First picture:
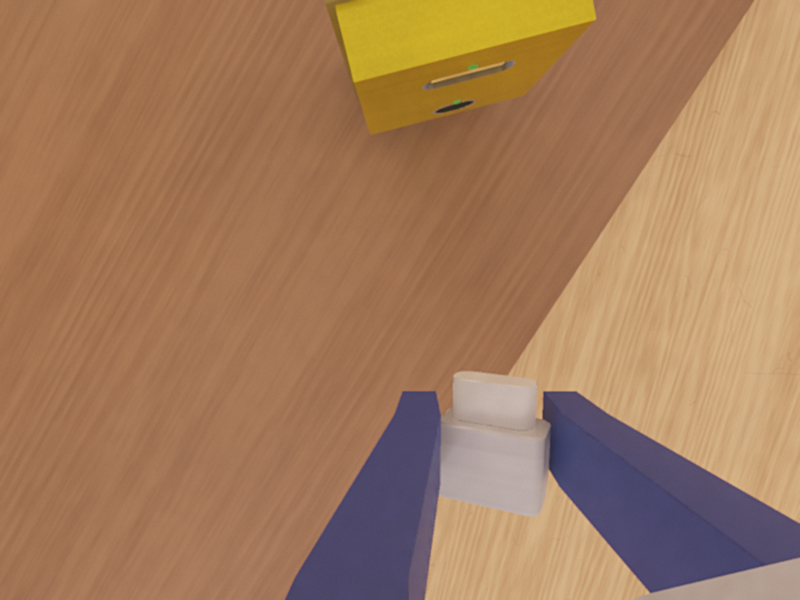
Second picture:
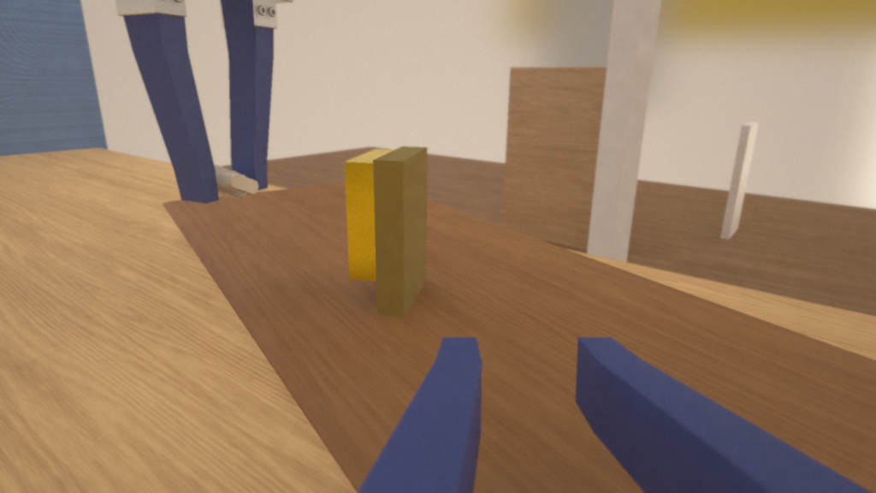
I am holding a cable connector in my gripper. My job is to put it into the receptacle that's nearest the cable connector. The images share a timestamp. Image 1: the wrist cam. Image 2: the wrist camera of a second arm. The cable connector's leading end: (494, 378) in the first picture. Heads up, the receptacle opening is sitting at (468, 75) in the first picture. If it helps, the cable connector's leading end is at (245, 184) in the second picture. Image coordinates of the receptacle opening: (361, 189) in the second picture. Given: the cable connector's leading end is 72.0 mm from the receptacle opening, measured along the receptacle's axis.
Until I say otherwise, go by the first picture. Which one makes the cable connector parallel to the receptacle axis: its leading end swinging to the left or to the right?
Left
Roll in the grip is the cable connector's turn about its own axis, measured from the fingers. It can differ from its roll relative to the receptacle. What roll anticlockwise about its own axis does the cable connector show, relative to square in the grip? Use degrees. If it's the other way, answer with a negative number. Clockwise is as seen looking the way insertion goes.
24
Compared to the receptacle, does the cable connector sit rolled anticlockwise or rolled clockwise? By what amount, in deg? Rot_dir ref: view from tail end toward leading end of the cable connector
Anticlockwise, 24°
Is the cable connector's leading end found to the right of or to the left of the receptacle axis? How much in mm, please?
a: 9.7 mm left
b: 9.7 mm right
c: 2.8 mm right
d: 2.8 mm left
a
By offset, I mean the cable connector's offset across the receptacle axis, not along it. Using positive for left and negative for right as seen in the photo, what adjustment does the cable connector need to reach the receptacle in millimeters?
-9.7 mm
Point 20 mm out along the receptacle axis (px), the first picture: (487, 162)
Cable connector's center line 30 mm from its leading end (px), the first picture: (491, 489)
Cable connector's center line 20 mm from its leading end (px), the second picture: (219, 181)
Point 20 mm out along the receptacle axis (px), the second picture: (325, 187)
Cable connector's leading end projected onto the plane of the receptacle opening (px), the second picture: (367, 190)
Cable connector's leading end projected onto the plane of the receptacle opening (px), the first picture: (427, 89)
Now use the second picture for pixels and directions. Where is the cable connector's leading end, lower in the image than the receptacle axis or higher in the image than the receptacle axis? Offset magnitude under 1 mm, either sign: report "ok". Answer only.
ok
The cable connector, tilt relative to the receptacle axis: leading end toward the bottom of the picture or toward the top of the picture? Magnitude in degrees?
Down, 2°
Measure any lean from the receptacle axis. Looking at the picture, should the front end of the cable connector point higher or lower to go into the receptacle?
higher
